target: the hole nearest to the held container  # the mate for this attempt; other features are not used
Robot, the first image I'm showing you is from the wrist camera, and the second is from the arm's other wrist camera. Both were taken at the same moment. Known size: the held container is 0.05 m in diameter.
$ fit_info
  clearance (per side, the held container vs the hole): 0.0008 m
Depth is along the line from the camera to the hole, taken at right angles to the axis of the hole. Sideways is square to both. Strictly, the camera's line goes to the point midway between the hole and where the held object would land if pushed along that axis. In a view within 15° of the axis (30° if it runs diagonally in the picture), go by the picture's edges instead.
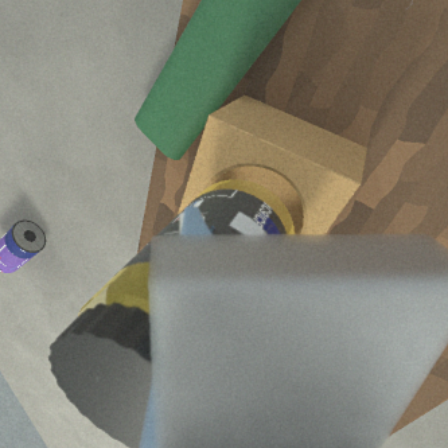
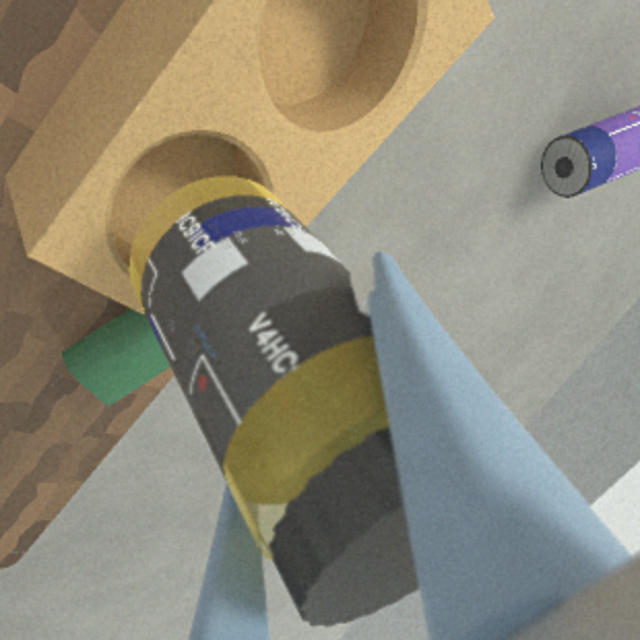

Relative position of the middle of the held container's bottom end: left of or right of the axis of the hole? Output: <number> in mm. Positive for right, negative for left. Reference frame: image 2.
-1.9
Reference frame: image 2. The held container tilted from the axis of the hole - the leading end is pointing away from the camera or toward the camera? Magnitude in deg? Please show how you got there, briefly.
If it were straight, the held container would be seen about 38° from end-on
It's seen about 37° from end-on
Its back end leans 38 - 37 = 1° toward the camera, so its leading end points away from the camera
Answer: away, 1 degree
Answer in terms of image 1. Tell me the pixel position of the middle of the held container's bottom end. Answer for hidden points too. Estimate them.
(238, 231)
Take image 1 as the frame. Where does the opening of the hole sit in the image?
(248, 219)
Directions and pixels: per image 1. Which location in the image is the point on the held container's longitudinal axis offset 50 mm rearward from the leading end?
(196, 292)
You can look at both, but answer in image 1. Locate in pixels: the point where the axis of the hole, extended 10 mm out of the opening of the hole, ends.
(242, 228)
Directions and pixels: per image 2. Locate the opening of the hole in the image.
(195, 221)
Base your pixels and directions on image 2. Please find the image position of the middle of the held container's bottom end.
(211, 256)
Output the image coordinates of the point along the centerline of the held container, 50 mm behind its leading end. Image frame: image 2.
(288, 364)
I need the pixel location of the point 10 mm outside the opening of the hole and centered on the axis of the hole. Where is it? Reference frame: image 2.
(206, 237)
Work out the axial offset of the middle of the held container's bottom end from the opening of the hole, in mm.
18.0 mm
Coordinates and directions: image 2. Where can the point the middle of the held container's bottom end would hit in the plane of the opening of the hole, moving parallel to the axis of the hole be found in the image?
(191, 227)
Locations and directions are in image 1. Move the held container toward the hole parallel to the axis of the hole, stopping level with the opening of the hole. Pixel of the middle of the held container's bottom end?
(249, 216)
